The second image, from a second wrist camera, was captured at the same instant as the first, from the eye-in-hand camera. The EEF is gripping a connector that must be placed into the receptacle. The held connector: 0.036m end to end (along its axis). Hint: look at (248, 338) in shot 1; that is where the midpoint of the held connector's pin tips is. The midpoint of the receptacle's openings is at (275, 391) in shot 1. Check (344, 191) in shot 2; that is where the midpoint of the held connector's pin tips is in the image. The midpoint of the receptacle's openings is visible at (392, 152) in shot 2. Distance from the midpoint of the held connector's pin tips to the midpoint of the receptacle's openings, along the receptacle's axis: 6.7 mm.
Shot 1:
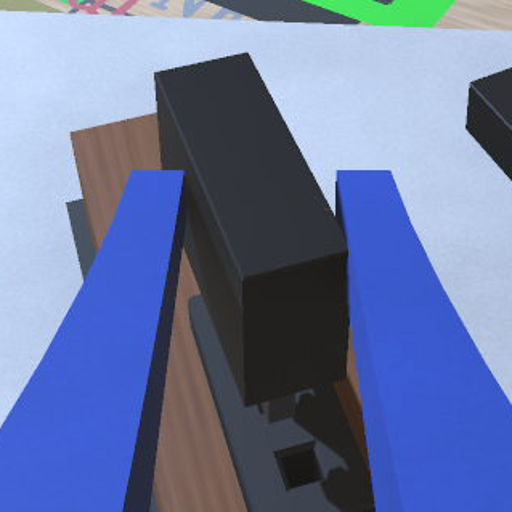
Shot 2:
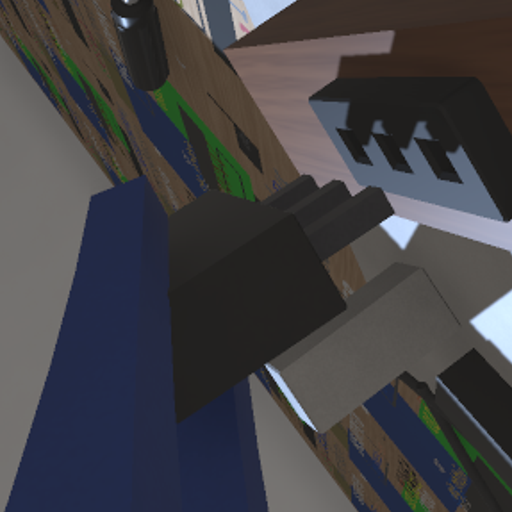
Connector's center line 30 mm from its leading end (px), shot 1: (246, 186)
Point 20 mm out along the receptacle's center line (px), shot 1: (269, 300)
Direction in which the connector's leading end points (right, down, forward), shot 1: [0.03, 0.78, 0.63]
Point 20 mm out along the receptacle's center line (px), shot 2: (269, 240)
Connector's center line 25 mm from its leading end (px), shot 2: (189, 293)
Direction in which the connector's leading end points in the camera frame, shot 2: [0.84, -0.52, 0.16]
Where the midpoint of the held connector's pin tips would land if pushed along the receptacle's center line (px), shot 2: (383, 163)
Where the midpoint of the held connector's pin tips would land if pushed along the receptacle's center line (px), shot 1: (250, 367)
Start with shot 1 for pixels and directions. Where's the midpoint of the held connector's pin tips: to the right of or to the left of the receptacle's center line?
Left
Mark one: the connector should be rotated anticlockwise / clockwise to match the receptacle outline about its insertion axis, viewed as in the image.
clockwise
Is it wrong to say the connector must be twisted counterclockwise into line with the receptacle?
Yes
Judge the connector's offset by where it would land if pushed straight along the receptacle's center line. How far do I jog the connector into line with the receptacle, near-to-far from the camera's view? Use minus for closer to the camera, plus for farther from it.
-4.2 mm
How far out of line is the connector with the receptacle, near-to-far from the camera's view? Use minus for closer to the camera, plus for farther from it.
+4.2 mm
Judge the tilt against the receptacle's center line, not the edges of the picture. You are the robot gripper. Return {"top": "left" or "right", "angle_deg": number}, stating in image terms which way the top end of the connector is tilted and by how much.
{"top": "right", "angle_deg": 2}
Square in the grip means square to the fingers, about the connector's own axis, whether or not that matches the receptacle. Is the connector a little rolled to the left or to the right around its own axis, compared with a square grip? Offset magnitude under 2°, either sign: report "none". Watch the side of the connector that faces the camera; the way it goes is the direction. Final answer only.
Right
